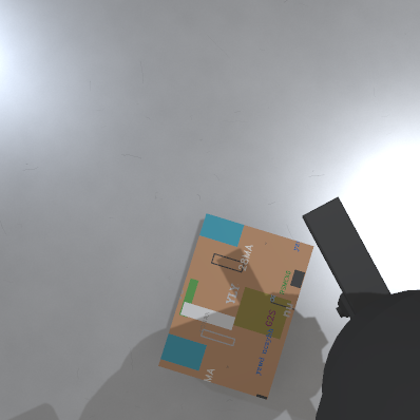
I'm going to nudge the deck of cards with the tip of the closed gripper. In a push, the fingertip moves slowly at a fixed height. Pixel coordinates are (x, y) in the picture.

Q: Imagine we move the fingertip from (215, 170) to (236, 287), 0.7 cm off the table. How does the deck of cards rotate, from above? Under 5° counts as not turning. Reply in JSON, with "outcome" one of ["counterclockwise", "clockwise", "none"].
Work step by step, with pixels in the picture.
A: In the picture, it goes mostly down.
The center of mass is at (238, 303).
The push's line passes through the center of mass.
Pushing down, through the center of mass, slides it with almost no turn.
Answer: {"outcome": "none"}
